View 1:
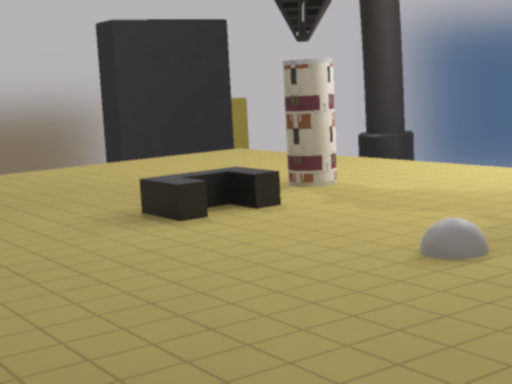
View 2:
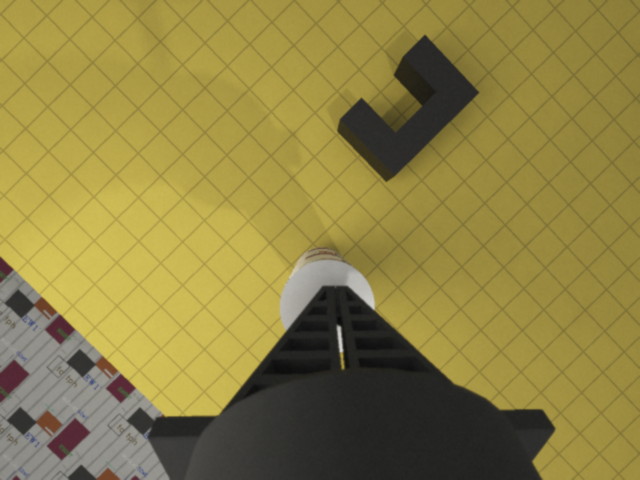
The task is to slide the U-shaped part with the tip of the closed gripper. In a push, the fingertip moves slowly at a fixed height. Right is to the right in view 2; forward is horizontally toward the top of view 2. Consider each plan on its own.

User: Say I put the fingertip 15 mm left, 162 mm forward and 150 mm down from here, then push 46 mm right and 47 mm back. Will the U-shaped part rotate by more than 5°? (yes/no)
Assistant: yes

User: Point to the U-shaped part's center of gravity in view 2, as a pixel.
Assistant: (408, 117)

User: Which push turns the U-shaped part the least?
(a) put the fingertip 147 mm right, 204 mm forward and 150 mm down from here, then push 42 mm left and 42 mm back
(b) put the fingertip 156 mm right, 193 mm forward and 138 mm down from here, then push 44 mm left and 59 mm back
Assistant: (a)

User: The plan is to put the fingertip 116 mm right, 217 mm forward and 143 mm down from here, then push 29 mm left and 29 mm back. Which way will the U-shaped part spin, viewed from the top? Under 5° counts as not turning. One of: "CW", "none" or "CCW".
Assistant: CCW

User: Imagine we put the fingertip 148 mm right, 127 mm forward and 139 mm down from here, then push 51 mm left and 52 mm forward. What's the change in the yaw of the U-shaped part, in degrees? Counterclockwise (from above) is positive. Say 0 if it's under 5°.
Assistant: 39

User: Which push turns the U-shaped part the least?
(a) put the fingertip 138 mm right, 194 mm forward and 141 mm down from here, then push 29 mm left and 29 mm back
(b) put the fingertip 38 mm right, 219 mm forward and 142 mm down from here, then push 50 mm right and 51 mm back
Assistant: (a)
